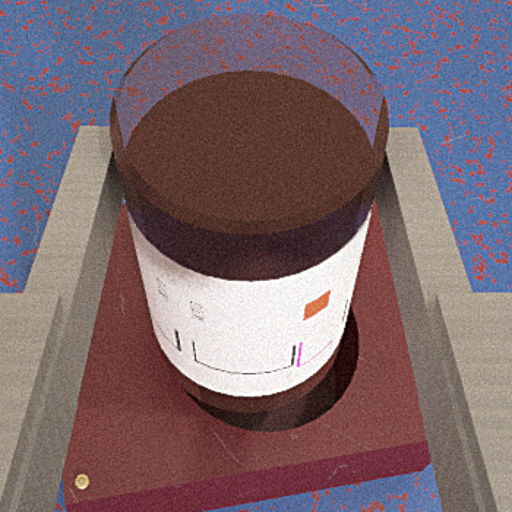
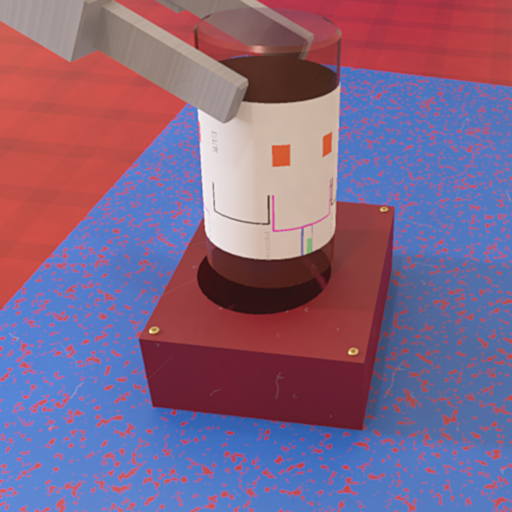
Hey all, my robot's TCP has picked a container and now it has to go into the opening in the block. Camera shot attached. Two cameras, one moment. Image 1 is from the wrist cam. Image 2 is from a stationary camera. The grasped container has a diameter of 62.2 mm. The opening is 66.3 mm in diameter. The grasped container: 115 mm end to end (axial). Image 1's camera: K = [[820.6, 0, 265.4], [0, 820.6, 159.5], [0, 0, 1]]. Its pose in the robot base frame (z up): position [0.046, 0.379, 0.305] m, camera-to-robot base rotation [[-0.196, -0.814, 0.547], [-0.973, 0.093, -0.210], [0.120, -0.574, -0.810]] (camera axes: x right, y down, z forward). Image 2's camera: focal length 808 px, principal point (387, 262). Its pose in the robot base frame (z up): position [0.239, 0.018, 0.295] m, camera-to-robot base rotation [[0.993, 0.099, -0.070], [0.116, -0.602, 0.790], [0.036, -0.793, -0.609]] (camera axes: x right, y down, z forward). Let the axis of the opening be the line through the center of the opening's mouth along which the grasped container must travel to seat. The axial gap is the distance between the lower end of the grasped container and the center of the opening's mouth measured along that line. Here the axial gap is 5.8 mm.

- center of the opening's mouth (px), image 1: (263, 333)
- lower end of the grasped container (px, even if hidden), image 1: (249, 322)
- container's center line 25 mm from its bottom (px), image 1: (249, 289)
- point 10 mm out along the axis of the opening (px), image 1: (267, 321)
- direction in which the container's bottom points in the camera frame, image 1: [-0.02, 0.58, 0.82]
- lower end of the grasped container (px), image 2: (271, 255)
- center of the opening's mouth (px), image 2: (264, 270)
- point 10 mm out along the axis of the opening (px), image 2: (263, 254)
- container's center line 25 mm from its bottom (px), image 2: (270, 211)
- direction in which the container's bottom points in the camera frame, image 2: [-0.07, 0.85, 0.53]
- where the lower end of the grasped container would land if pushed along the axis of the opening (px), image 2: (271, 264)
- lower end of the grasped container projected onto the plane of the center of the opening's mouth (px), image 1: (247, 329)

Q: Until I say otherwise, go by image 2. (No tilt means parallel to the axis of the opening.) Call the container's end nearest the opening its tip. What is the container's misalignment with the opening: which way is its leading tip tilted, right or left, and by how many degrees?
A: Left, 3 degrees

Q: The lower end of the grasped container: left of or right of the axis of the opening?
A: right

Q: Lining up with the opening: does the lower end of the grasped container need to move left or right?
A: left

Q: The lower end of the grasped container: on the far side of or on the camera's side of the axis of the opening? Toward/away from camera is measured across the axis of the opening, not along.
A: far side

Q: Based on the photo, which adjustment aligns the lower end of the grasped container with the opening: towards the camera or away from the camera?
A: towards

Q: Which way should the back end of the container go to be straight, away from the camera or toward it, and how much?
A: Toward the camera, 5 degrees.

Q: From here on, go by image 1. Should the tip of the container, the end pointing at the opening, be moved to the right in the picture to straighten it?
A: No
